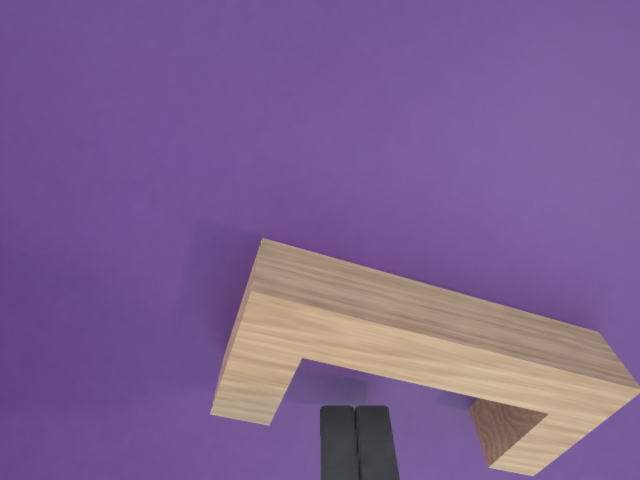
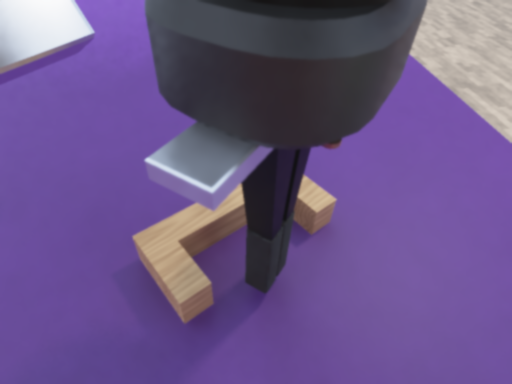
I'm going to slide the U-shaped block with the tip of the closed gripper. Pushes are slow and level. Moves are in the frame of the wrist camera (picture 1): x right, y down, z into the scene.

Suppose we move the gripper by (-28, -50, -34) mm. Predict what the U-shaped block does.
It slides, and turns clockwise by about 35° (seen from above).

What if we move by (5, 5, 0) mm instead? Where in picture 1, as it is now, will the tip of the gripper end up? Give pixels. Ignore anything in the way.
(371, 433)
